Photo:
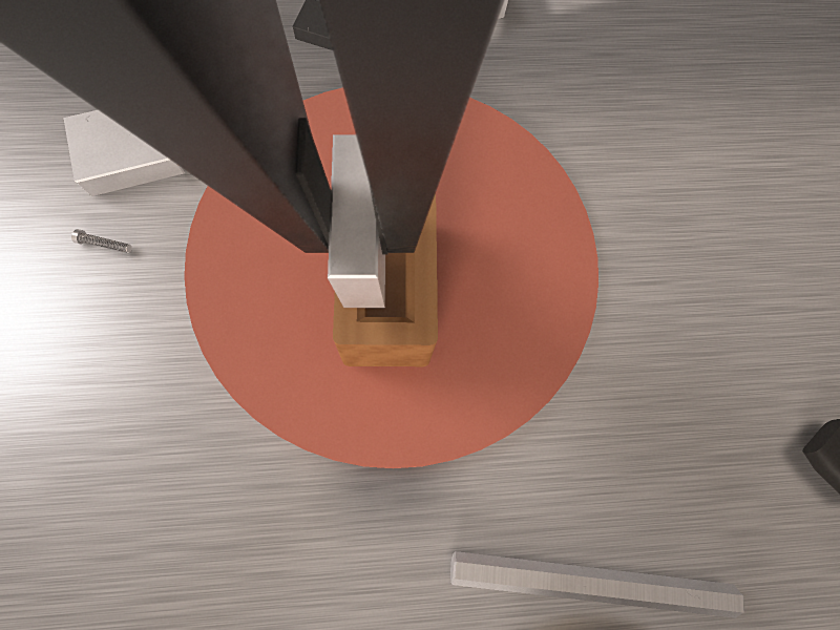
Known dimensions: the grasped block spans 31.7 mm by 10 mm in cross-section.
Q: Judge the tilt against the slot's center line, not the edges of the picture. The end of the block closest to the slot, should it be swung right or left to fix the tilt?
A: It should be swung left.
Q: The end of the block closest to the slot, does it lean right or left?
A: It leans right.
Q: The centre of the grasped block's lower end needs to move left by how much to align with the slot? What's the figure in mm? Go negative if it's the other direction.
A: -5.3
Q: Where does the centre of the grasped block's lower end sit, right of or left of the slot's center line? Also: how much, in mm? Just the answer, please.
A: 5.3 mm left
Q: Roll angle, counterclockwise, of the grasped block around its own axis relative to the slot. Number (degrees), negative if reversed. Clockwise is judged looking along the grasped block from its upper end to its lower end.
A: 0
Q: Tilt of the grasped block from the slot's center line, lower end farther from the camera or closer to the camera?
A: farther
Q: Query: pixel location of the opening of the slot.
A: (386, 256)
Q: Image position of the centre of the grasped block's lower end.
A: (365, 246)
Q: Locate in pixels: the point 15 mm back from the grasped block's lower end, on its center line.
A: (359, 223)
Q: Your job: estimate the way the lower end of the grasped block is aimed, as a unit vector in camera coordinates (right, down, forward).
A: [0.00, 0.22, 0.98]
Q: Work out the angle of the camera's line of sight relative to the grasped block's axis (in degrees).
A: 21
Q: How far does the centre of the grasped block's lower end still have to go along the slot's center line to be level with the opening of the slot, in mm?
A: 9.7 mm
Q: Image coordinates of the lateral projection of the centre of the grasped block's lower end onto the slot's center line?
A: (386, 241)
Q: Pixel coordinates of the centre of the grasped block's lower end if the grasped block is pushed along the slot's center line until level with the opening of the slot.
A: (367, 261)
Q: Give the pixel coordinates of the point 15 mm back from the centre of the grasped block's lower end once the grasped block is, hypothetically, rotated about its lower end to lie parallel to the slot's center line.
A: (363, 219)
